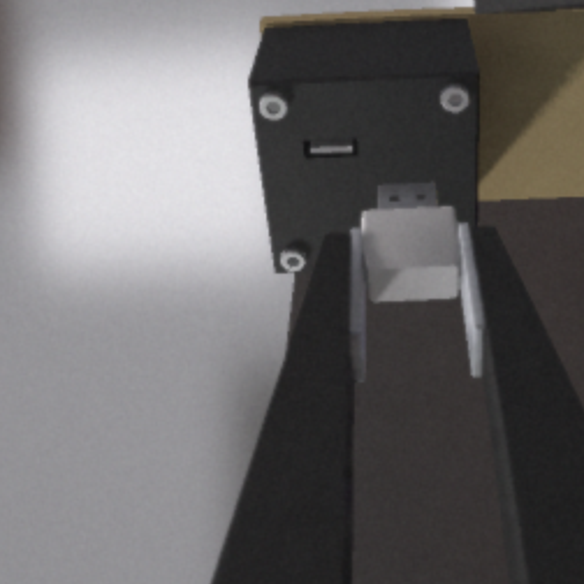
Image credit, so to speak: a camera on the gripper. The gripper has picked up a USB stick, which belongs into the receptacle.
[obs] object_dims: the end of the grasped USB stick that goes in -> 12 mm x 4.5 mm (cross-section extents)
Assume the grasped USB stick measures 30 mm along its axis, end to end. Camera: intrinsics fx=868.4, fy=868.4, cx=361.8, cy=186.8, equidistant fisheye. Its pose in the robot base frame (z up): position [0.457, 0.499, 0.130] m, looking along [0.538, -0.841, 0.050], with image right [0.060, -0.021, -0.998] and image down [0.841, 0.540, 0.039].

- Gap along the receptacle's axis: 18.1 mm
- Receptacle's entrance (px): [330, 148]

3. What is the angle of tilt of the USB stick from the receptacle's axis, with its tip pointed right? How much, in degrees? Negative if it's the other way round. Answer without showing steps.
-1
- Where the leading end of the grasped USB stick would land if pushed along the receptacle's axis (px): [404, 148]

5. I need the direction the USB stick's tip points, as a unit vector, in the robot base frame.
[0.00, -1.00, 0.02]
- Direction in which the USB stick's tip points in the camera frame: [0.00, -0.54, 0.84]
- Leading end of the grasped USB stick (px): [406, 192]

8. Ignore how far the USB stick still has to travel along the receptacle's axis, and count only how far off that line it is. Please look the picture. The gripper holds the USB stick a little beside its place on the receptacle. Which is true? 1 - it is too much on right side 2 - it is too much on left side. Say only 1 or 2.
1
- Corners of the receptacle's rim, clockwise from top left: [302, 140], [357, 137], [358, 156], [304, 158]

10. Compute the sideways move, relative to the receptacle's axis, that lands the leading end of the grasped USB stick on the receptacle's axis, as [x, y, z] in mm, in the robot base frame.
[-0.9, 0.0, 16.8]
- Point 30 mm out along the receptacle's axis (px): [322, 224]
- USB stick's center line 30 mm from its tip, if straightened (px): [410, 282]

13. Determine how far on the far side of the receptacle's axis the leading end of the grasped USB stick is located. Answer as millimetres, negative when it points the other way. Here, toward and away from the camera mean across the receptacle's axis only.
-0.5

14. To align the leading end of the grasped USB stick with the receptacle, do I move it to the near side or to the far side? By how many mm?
Far side, 0.5 mm

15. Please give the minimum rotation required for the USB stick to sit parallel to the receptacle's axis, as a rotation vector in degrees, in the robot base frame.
[1, 0, 0]
